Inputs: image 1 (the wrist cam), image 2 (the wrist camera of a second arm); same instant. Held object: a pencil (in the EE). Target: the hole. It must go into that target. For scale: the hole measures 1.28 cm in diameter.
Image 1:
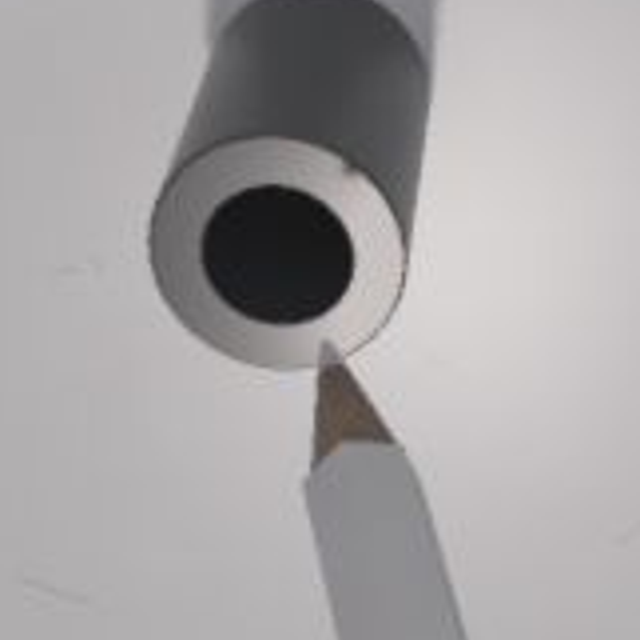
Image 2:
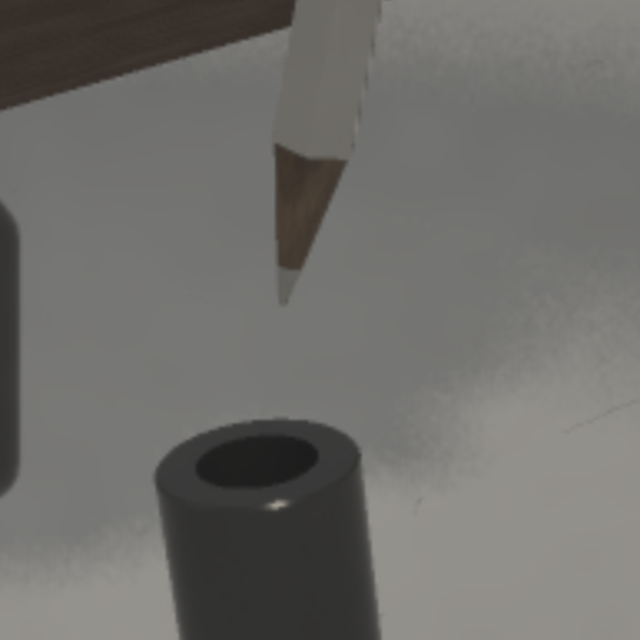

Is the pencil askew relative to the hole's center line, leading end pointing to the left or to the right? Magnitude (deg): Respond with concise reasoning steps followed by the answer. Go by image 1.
Leading end at (325, 343)
30 mm back along its center line: (395, 608)
If it were straight, that would be at (284, 552)
The difference has a component of 122.0 px to the right
At about 15.01 px/mm, that's 122.0 / 15.01 = 8.1 mm
Its back end leans asin(8.1 / 30) = 16° that way, so its leading end points to the left
Answer: 16 degrees left
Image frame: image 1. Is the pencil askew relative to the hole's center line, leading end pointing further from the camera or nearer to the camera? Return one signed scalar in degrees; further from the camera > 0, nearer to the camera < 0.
-7
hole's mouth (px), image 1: (278, 256)
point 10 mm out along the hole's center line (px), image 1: (264, 310)
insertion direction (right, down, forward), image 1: [-0.03, -0.55, 0.84]
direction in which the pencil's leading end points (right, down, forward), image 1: [-0.26, -0.67, 0.69]
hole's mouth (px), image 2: (257, 461)
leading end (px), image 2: (282, 304)
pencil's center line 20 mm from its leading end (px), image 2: (318, 113)
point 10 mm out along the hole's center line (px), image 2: (244, 371)
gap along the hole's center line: 15.5 mm
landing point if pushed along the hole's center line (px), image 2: (299, 445)
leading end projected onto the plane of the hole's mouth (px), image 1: (342, 258)
